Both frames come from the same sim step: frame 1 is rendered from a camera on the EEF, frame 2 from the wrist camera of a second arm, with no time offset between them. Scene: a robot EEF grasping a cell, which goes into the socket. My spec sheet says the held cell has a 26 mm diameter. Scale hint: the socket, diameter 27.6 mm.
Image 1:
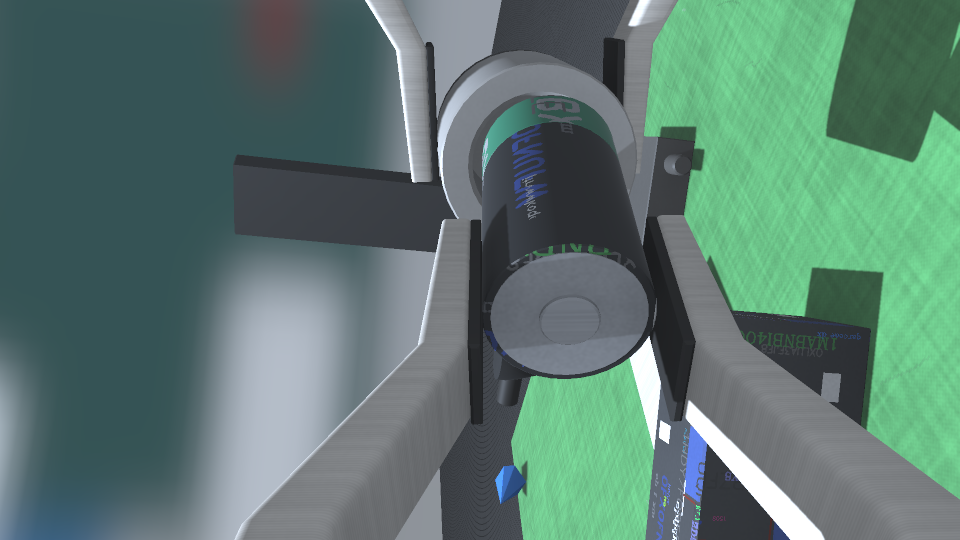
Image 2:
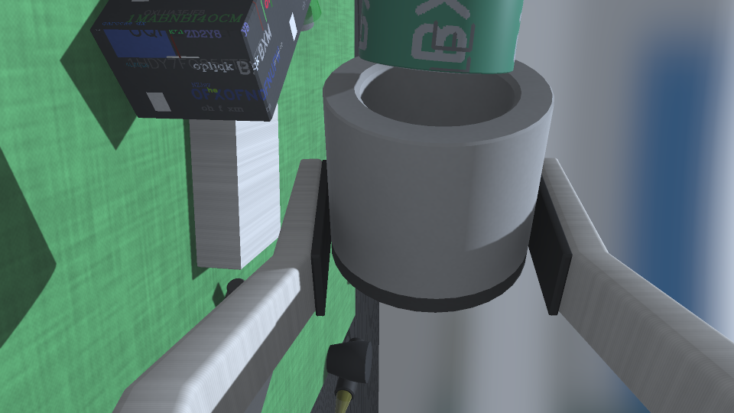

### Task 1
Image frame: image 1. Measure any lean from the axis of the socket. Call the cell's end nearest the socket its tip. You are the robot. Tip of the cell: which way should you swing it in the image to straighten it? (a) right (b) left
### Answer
b

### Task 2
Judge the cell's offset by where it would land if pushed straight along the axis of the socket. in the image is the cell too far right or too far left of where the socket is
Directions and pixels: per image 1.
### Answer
too far right

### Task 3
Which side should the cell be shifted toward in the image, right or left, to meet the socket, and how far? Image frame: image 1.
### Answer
Left, 0.8 mm

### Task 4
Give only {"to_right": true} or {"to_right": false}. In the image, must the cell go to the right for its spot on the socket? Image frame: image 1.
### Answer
{"to_right": false}

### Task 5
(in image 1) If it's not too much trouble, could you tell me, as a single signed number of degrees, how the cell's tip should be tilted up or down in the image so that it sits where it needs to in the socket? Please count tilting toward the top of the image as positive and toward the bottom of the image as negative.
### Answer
-17°

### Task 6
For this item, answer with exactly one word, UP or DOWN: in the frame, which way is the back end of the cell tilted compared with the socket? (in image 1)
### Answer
DOWN

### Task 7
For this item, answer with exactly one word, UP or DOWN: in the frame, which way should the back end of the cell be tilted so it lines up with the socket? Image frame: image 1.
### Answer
UP

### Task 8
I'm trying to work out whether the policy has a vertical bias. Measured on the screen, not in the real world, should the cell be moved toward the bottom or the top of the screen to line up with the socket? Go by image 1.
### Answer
Bottom
